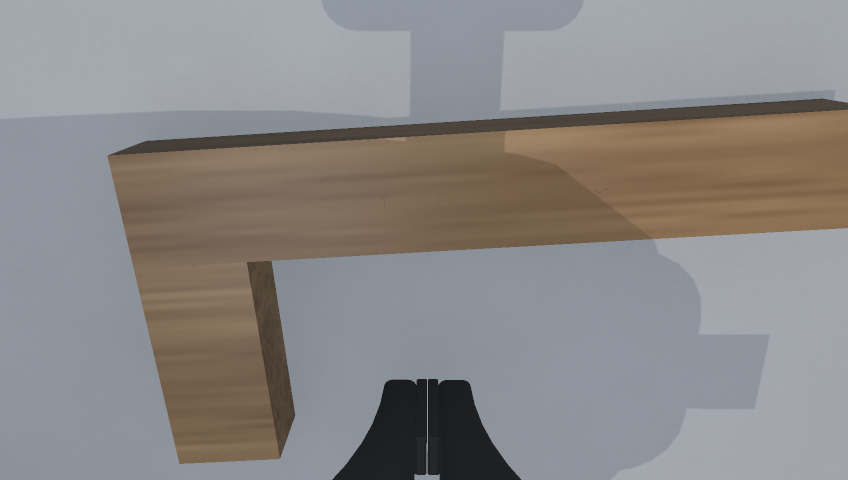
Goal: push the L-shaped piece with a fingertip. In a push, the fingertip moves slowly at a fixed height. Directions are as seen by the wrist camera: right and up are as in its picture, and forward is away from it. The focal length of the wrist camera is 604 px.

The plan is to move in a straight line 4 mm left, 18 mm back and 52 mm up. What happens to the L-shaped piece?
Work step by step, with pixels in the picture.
The push goes from (427, 394) to (407, 134).
In the picture, it goes mostly up.
The center of mass is at (414, 227).
The push's line passes through the center of mass.
Pushing up, through the center of mass, slides it with almost no turn.
Answer: It slides along with almost no turn.
